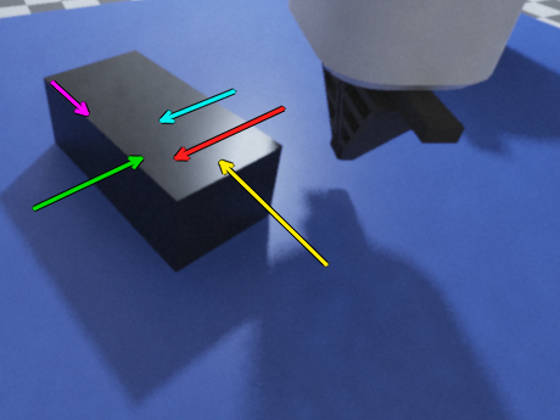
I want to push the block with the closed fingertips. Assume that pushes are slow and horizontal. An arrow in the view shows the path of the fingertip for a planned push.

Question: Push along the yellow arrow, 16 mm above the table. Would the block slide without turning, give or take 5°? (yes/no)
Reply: no
